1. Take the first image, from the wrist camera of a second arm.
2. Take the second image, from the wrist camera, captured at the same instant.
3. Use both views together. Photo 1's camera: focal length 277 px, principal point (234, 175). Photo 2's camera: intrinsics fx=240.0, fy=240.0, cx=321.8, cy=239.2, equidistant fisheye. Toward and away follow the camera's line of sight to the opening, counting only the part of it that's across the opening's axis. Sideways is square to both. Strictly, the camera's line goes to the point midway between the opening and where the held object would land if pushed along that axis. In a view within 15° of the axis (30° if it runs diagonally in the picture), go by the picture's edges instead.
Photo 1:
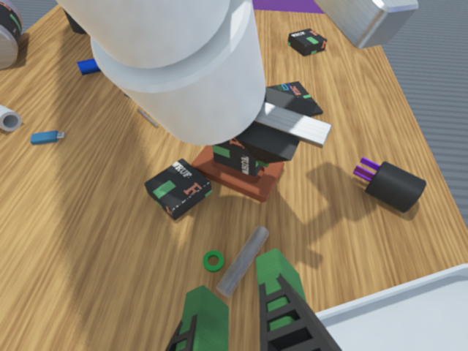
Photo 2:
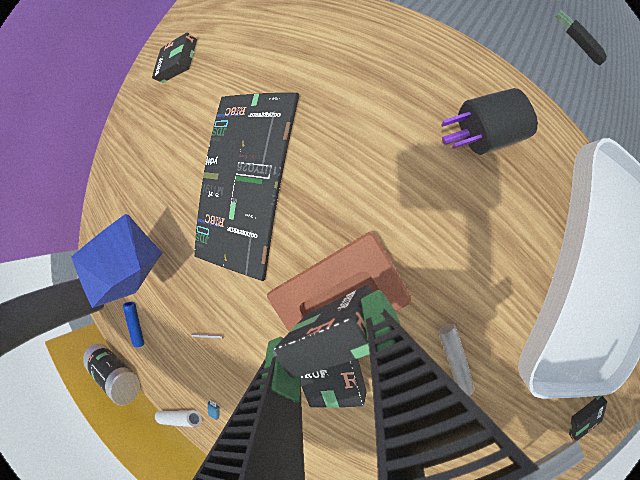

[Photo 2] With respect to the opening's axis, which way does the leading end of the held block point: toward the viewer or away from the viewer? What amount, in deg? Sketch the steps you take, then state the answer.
If it were straight, the held block would be seen about 26° from end-on
It's seen about 29° from end-on
Its tail end leans 29 - 26 = 3° away from the viewer, so its leading end points toward the viewer
Final answer: toward, 3 deg
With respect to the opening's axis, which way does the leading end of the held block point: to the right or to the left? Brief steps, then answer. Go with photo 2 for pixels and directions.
Leading end at (341, 313)
30 mm back along its center line: (325, 342)
If it were straight, that would be at (328, 340)
The difference has a component of 2.3 px to the left
At about 2.3 px/mm, that's 2.3 / 2.3 = 1.0 mm
Its tail end leans asin(1.0 / 30) = 2° that way, so its leading end points to the right
Final answer: right
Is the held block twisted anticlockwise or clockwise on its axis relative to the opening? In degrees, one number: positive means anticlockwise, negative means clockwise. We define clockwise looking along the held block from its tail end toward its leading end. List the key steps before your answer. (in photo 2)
Across its leading end, its midline runs from (334, 301) to (349, 325)
Matched to the opening, that would run from (334, 302) to (349, 325)
So it's rolled about 0°
Final answer: 0
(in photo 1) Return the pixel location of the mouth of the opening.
(237, 166)
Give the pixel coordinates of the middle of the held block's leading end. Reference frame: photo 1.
(238, 163)
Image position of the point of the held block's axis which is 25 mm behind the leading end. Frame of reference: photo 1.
(237, 142)
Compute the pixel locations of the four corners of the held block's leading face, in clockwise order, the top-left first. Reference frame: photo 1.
(222, 150), (262, 165), (255, 177), (214, 161)
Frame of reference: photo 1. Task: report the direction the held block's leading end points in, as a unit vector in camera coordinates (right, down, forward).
[0.03, 0.64, 0.77]
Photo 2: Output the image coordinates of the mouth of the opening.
(339, 305)
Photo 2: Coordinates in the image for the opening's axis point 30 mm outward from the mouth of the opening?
(326, 328)
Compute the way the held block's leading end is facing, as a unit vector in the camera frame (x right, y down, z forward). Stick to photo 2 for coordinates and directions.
[0.32, -0.14, 0.94]
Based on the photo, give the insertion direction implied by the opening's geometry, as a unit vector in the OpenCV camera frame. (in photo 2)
[0.27, -0.11, 0.96]
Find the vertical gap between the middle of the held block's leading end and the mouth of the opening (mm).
8.6 mm
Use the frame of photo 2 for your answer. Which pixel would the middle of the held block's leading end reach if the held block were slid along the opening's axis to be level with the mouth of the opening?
(344, 307)
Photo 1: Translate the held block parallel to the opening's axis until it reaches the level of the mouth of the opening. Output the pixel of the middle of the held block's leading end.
(237, 169)
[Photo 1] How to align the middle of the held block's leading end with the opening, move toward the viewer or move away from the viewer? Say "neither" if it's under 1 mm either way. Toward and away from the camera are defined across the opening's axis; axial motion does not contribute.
away
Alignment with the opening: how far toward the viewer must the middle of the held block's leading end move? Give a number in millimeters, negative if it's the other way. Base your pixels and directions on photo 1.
-3.3
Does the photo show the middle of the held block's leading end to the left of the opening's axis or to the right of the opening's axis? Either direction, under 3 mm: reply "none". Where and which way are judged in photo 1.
none
